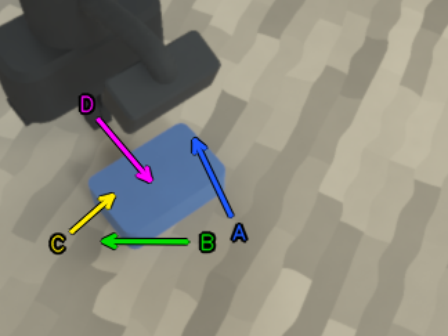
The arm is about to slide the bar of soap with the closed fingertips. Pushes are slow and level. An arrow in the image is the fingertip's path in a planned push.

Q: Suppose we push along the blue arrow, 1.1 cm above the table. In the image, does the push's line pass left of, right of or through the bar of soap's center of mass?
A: Right of it

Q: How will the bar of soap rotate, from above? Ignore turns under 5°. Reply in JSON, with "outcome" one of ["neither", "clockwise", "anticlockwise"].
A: {"outcome": "anticlockwise"}
